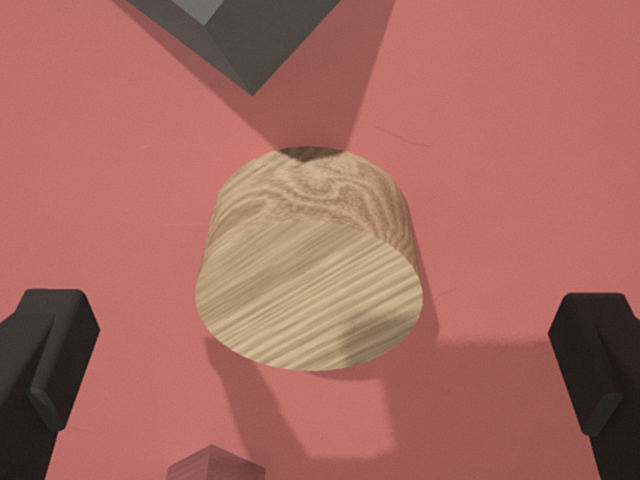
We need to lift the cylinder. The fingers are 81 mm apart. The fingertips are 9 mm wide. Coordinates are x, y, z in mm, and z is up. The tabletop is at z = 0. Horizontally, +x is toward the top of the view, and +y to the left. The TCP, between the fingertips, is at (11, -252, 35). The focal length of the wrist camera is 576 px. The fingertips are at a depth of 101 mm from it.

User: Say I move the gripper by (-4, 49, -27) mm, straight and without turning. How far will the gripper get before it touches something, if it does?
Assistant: About 25 mm

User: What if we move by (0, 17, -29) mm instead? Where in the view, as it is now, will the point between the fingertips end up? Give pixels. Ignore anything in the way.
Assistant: (245, 207)

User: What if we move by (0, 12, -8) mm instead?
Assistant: (257, 279)

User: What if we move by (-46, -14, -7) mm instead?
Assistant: (379, 412)

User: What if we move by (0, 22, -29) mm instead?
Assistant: (220, 206)

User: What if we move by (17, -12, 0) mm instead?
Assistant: (400, 240)

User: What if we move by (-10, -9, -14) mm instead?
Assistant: (366, 289)
